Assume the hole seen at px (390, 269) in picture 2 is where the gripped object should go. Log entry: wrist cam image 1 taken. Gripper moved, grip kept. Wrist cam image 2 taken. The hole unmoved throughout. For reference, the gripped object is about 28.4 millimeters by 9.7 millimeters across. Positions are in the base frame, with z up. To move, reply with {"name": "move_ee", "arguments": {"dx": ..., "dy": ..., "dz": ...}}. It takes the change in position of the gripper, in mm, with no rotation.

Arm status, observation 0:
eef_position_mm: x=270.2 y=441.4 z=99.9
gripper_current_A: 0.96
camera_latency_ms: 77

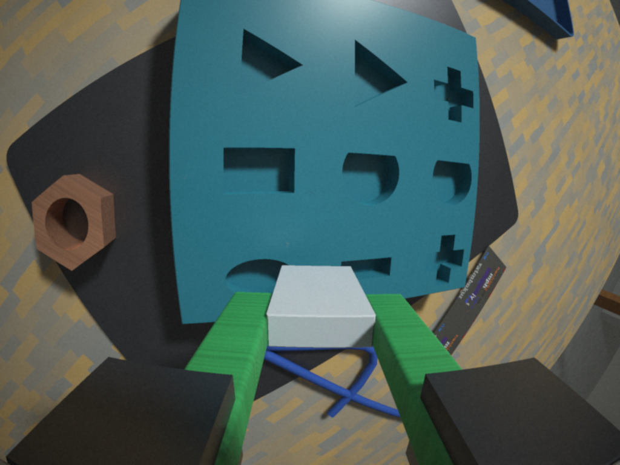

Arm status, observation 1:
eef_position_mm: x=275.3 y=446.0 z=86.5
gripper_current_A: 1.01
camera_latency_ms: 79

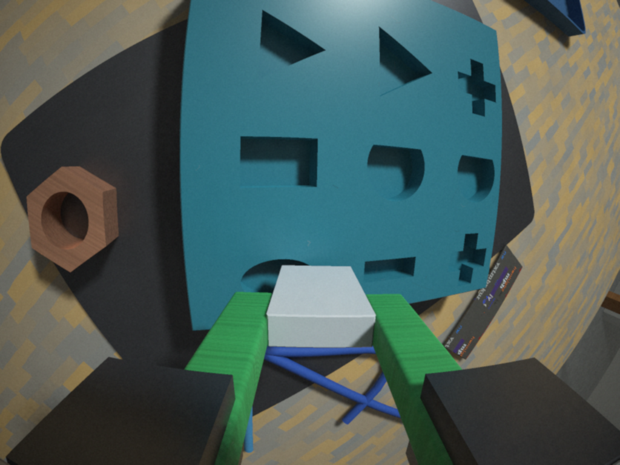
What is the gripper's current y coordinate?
446.0
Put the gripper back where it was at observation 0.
{"name": "move_ee", "arguments": {"dx": -5.1, "dy": -4.6, "dz": 13.4}}
